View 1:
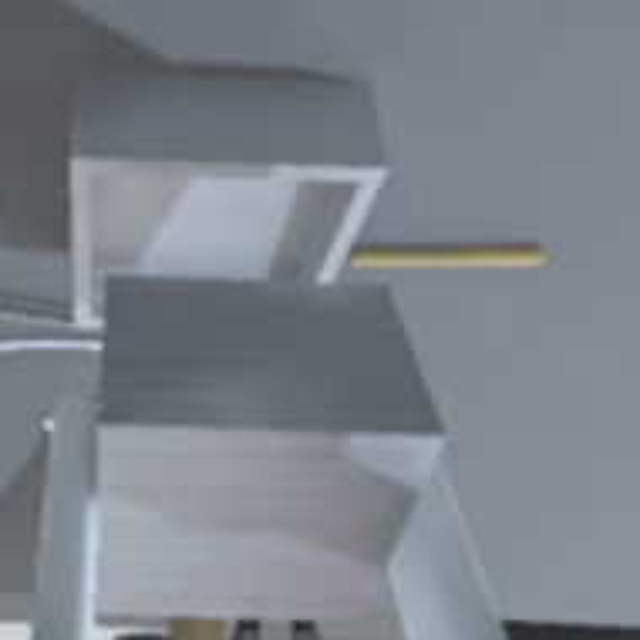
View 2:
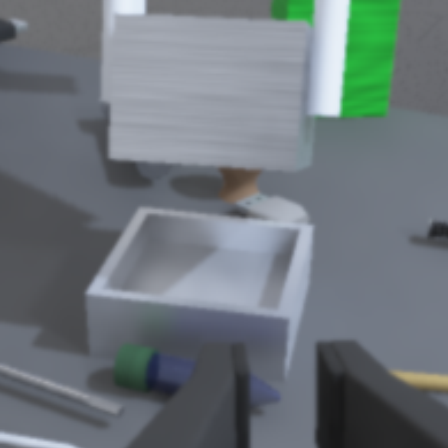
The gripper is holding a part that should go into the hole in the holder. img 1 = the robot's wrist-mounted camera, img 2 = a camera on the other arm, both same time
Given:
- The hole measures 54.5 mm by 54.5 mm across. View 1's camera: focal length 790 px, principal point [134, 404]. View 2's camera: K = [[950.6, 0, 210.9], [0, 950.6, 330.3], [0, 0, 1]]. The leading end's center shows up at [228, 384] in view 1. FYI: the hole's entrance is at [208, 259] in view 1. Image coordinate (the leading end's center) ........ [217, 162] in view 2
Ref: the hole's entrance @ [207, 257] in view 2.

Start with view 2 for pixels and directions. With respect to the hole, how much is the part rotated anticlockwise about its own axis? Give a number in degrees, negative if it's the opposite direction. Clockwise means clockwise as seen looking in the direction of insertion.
0
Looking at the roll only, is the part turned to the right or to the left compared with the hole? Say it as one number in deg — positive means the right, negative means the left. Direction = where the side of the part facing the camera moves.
0
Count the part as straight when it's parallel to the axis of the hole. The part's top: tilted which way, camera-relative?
Away from the camera.
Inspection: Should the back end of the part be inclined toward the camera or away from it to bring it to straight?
The back end should be inclined 20° toward the camera.
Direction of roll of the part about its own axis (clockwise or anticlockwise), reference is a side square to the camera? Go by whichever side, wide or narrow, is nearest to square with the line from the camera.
clockwise
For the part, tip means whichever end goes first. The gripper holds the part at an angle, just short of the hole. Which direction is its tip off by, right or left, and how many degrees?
Left, 2 degrees
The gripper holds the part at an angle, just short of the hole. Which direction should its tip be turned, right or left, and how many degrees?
Right, 2 degrees
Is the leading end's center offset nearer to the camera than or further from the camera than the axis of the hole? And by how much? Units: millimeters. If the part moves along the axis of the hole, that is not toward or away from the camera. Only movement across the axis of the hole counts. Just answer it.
further, 1 mm
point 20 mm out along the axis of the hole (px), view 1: [213, 333]
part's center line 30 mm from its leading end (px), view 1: [242, 493]
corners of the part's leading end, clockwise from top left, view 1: [104, 273], [387, 284], [326, 471], [100, 464]
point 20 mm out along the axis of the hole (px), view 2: [207, 201]
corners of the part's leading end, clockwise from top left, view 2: [108, 158], [153, 154], [311, 165], [295, 171]
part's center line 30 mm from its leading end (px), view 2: [223, 61]
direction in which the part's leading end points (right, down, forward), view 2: [-0.06, 0.97, 0.21]
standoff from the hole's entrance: 33 mm
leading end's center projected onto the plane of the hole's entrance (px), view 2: [215, 256]
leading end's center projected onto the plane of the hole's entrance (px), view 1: [220, 256]
